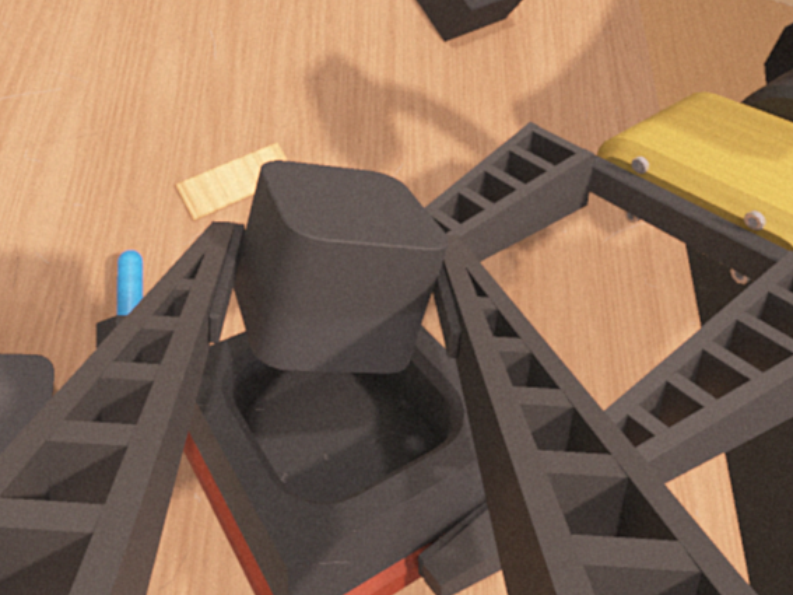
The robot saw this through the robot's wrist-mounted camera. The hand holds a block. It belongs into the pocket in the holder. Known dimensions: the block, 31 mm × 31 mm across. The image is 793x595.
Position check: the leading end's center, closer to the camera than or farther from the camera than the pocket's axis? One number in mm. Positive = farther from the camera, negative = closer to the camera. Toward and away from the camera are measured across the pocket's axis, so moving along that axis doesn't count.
3.8
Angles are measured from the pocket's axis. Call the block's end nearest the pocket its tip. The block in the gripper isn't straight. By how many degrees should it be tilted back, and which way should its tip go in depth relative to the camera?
10°, tip away from the camera
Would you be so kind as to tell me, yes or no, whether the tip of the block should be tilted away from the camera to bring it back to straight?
Yes
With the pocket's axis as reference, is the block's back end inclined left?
no
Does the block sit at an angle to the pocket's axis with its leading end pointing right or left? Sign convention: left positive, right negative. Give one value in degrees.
15
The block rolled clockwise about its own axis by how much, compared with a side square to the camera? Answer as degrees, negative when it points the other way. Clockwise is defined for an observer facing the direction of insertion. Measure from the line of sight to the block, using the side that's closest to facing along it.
-25
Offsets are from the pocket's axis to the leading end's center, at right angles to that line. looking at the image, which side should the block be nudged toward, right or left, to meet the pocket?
right
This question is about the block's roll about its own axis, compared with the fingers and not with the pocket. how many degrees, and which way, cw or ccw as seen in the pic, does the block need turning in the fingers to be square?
17° cw
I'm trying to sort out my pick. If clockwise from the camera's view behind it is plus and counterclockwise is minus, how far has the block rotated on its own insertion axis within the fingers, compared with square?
-17°
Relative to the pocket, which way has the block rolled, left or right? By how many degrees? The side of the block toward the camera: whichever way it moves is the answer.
15 degrees left
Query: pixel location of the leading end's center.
x=317, y=319
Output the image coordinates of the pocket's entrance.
x=340, y=393
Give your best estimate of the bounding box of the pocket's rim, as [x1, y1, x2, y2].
[217, 305, 474, 512]
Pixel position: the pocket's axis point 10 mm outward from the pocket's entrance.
x=340, y=356
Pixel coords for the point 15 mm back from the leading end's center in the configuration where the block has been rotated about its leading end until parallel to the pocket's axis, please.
x=316, y=257
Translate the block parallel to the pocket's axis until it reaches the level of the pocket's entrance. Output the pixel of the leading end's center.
x=318, y=378
